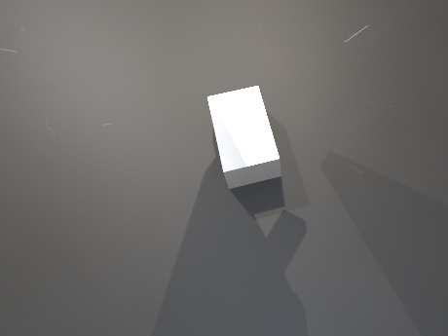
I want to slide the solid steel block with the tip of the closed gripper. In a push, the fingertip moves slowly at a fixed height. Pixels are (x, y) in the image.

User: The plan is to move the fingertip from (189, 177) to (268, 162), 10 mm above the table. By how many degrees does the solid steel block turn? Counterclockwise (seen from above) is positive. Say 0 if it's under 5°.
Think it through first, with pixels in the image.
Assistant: In the image, it goes mostly right.
The center of mass is at (243, 136).
The push's line passes below the center of mass.
Pushing right, below the center of mass, turns it counterclockwise.
Answer: 49
